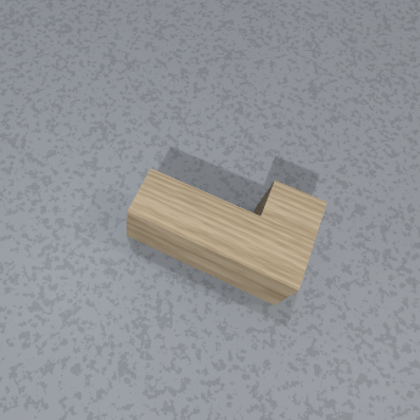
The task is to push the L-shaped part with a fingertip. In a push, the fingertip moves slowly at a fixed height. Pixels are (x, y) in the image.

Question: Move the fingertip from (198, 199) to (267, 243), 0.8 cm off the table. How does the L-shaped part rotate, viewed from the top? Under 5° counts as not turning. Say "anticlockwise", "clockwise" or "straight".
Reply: clockwise

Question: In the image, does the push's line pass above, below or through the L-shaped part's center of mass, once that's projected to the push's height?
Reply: Above it

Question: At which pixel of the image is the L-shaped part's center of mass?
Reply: (227, 234)

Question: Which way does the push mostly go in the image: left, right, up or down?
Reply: right
